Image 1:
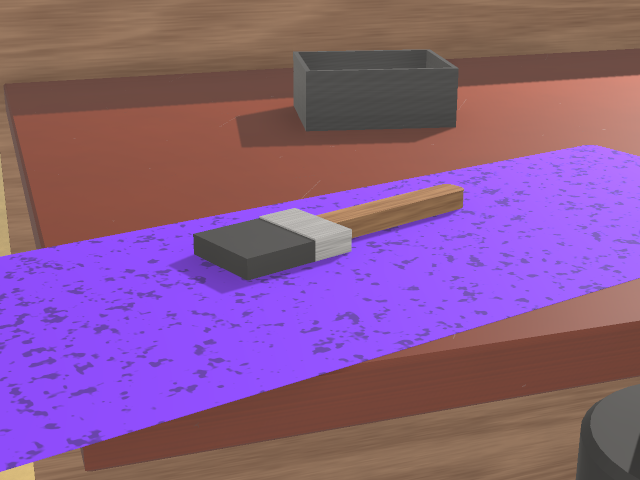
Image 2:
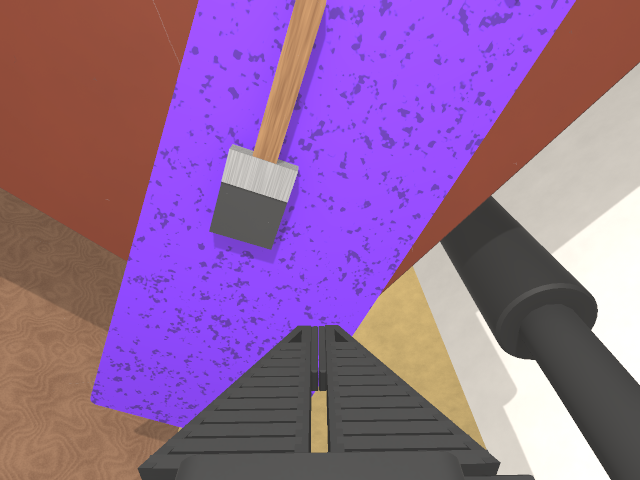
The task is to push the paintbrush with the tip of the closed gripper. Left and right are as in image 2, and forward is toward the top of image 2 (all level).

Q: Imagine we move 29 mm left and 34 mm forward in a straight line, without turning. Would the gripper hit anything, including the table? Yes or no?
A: No
